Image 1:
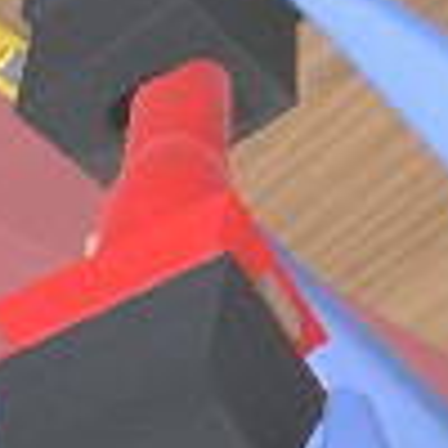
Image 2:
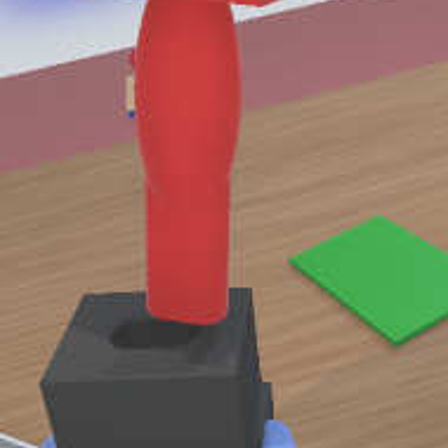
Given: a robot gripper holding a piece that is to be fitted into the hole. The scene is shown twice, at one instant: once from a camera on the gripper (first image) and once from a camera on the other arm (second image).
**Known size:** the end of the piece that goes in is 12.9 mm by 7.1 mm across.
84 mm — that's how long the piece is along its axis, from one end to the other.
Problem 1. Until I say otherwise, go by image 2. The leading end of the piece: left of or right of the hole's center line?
Right

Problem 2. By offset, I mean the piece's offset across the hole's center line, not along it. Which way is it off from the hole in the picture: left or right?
Right

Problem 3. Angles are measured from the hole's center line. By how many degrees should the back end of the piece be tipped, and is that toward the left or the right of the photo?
8°, toward the left.

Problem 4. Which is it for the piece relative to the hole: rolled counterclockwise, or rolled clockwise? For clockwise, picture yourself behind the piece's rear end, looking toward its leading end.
Clockwise

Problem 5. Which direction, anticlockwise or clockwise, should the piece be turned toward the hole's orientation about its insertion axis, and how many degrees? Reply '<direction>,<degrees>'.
anticlockwise,12

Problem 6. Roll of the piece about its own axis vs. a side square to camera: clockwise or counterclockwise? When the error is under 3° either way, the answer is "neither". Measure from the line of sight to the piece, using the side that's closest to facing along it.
Clockwise

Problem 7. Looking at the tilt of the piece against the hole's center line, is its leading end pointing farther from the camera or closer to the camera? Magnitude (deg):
Closer, 5°

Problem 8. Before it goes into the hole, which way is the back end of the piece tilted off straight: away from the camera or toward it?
The back end is tilted 5° away from the camera.
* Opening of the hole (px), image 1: (158, 109)
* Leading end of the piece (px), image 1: (182, 92)
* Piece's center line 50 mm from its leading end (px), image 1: (160, 326)
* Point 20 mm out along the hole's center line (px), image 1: (148, 211)
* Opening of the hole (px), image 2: (153, 329)
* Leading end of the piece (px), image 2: (187, 311)
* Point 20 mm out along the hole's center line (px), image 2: (133, 217)
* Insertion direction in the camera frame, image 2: [0.02, 0.89, 0.45]
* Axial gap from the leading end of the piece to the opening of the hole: 2.2 mm
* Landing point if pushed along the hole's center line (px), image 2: (189, 323)
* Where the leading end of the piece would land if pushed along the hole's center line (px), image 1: (183, 82)

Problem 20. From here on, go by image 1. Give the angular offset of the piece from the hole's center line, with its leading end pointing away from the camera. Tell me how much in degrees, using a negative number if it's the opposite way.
+9
